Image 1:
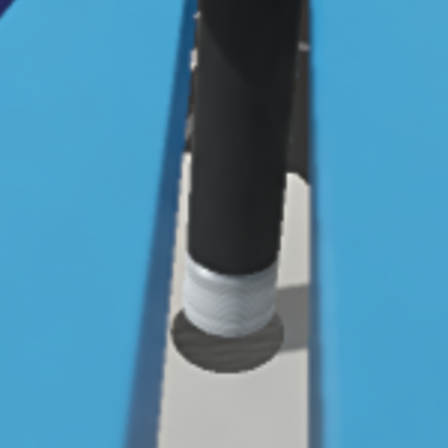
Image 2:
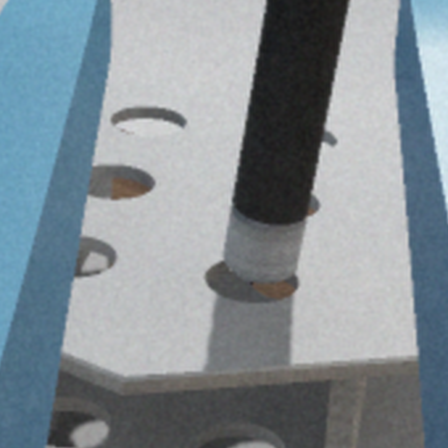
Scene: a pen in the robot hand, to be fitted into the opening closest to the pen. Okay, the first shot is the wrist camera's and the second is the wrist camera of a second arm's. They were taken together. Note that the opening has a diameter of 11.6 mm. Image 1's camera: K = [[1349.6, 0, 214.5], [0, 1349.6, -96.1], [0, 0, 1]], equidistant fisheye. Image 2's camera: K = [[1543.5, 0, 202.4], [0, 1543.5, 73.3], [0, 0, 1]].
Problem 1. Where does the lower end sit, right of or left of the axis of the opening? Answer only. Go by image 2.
Right

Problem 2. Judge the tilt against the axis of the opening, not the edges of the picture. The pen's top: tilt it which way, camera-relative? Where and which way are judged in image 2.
Away from the camera.

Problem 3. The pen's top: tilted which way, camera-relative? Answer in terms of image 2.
Toward the camera.

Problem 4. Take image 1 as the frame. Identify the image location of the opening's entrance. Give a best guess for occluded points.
(227, 331)

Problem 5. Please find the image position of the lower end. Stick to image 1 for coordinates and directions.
(228, 314)

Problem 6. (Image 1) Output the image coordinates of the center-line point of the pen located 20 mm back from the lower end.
(240, 151)

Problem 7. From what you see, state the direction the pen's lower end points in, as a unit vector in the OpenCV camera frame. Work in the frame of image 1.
[-0.05, 0.92, 0.38]

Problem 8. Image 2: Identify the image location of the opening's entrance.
(252, 279)

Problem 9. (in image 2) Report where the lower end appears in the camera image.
(258, 267)

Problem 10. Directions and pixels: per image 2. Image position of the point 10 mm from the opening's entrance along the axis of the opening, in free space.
(257, 205)

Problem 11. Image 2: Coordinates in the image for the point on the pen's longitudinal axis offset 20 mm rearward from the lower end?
(285, 121)

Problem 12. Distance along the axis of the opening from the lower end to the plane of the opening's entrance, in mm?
1.9 mm

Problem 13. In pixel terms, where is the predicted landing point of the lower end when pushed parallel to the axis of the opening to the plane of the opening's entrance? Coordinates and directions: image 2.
(258, 280)

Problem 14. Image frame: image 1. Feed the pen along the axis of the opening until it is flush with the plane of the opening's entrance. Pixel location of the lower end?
(227, 326)
